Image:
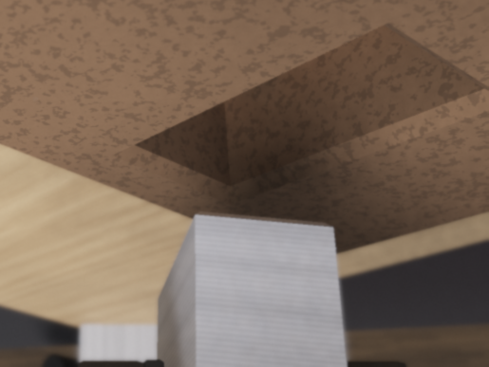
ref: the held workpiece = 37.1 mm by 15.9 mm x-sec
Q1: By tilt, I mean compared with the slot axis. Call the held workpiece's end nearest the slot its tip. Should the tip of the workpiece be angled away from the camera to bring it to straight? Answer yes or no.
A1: yes

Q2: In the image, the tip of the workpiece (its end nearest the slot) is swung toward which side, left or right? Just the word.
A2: right

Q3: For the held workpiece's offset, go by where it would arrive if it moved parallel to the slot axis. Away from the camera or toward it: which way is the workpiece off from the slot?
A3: away

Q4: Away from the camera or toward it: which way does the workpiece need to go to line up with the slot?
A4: toward

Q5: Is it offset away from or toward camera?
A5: Away

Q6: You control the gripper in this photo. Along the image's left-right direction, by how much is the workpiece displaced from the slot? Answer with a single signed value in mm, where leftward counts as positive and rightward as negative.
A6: +10 mm

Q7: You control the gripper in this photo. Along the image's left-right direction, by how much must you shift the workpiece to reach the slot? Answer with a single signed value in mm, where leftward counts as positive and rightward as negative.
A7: -10 mm

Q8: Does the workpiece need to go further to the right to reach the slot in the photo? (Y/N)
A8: Y
